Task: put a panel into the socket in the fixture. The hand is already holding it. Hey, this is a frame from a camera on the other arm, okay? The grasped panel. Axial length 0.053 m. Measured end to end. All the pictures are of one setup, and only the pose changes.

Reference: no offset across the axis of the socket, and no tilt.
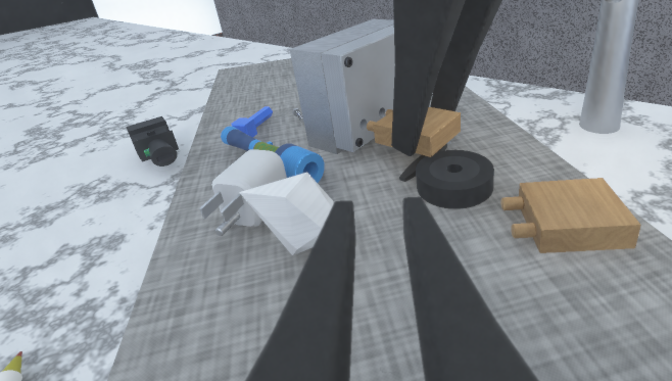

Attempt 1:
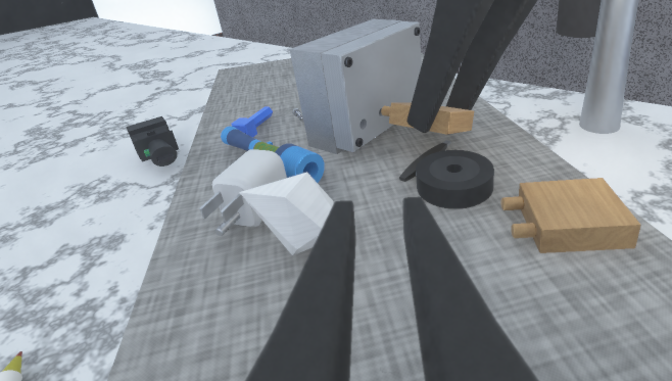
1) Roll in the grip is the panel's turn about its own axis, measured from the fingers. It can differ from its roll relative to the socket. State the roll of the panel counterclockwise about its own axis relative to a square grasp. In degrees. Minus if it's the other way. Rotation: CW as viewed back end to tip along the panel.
-1
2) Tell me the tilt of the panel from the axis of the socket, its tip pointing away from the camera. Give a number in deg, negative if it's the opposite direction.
-2
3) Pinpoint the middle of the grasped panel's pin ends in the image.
(391, 110)
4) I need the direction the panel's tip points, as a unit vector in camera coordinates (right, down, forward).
[-0.83, -0.19, 0.53]
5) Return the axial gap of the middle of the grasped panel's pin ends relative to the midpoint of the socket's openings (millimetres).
8.3 mm

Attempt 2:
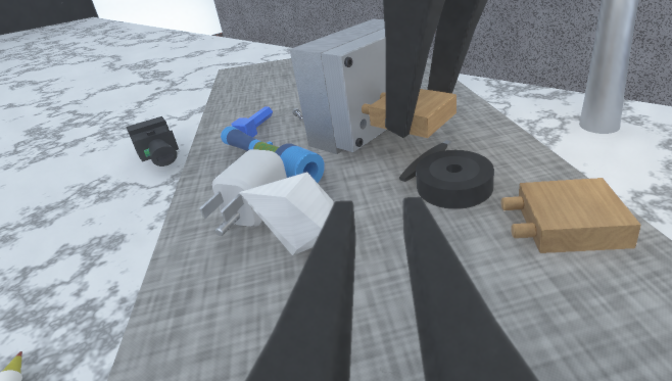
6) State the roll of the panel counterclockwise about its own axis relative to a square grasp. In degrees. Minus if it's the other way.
0
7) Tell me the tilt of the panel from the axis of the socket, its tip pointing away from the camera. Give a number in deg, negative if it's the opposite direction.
-2
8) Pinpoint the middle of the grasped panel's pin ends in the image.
(373, 102)
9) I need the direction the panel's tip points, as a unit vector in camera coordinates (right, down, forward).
[-0.82, -0.21, 0.53]
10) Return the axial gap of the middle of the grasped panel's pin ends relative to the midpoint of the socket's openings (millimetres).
1.5 mm

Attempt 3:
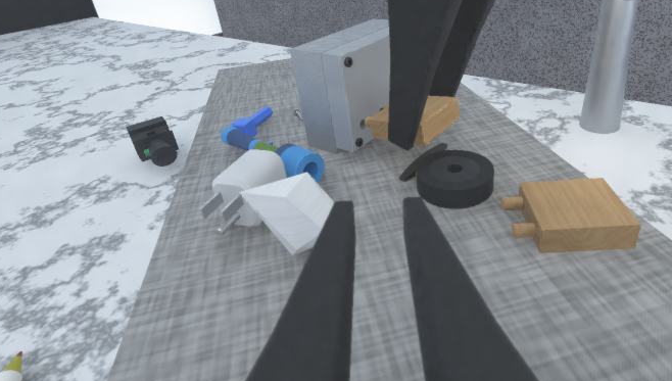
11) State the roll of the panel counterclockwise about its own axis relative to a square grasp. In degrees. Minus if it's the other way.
-1
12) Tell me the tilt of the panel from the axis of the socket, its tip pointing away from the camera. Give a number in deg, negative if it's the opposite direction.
8
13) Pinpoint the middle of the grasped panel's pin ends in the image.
(377, 114)
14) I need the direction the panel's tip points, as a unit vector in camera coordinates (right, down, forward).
[-0.73, -0.13, 0.68]
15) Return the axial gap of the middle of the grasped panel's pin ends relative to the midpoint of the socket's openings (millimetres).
6.6 mm

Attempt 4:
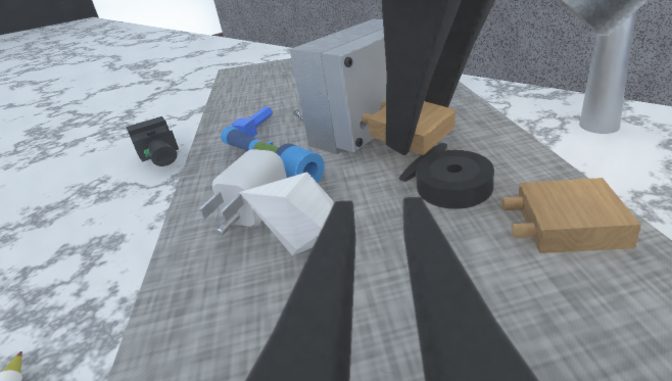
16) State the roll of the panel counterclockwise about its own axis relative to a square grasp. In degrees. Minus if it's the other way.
-4
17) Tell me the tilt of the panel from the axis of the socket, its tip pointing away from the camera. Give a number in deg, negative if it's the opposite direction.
-2
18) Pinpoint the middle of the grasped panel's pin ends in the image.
(373, 111)
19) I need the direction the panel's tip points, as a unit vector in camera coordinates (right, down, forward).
[-0.80, -0.29, 0.53]
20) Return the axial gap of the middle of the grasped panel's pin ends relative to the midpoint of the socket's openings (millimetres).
0.6 mm

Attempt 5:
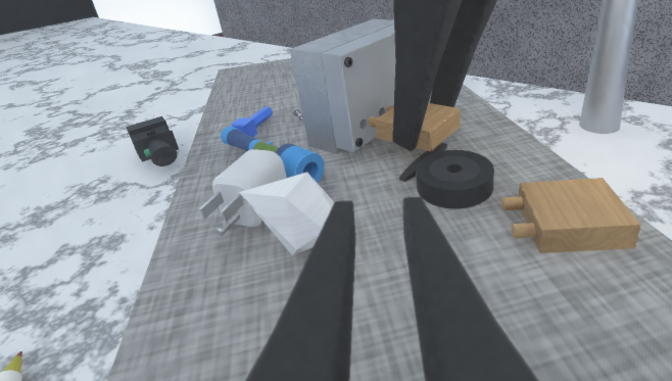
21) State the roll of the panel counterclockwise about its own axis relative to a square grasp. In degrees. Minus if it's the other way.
0
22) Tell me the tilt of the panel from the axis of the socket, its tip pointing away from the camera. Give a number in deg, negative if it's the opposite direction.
0
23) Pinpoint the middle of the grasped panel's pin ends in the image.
(379, 115)
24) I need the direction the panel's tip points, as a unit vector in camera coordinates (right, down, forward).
[-0.80, -0.21, 0.56]
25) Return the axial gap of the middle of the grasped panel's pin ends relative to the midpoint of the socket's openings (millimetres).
1.2 mm

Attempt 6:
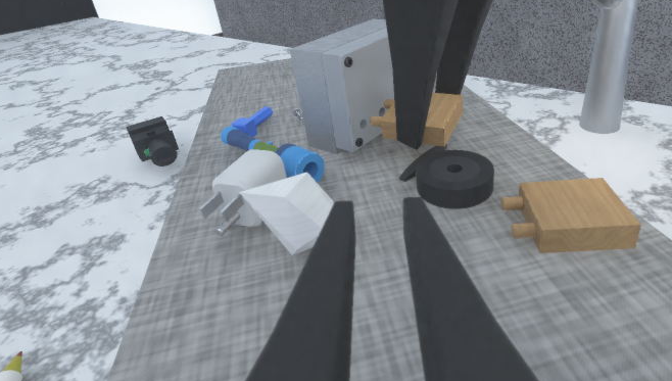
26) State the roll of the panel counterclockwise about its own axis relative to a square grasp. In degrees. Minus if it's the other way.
0
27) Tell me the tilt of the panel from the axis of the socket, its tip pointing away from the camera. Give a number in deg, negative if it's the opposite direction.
-9
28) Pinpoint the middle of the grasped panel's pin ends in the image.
(379, 112)
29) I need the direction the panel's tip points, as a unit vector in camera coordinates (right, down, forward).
[-0.89, -0.13, 0.43]
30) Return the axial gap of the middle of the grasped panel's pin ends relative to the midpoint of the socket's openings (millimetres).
6.2 mm
